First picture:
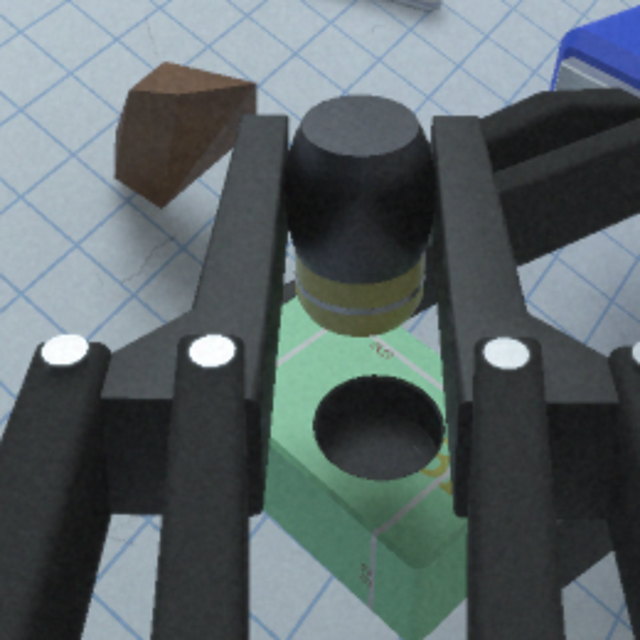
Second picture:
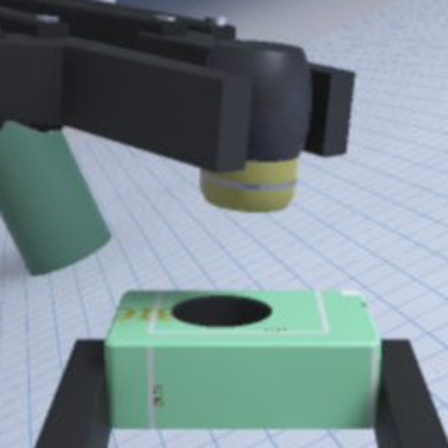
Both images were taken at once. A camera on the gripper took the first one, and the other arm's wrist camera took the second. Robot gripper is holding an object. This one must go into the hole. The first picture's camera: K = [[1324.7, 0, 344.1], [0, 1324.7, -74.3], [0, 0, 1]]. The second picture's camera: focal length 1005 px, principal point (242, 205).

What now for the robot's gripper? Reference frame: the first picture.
Swing the object's tail end 5 degrees to the near side, pivoting on its tip. Shift the object 4 mm right and 3 mm to the near side. Then guide it straight in.
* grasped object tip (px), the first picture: (359, 299)
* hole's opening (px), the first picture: (378, 425)
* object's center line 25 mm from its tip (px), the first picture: (360, 146)
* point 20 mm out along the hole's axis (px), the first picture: (383, 323)
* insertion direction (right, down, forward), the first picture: [-0.02, 0.88, 0.47]
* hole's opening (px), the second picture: (221, 310)
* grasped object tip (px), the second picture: (246, 200)
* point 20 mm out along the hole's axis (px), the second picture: (221, 206)
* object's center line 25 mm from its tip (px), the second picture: (258, 64)
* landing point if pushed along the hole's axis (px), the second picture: (246, 310)
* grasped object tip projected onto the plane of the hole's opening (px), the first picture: (355, 407)
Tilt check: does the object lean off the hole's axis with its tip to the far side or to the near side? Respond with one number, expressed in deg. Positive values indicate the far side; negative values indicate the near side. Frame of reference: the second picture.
3
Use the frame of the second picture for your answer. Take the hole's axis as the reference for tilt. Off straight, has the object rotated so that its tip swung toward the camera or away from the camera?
Away from the camera
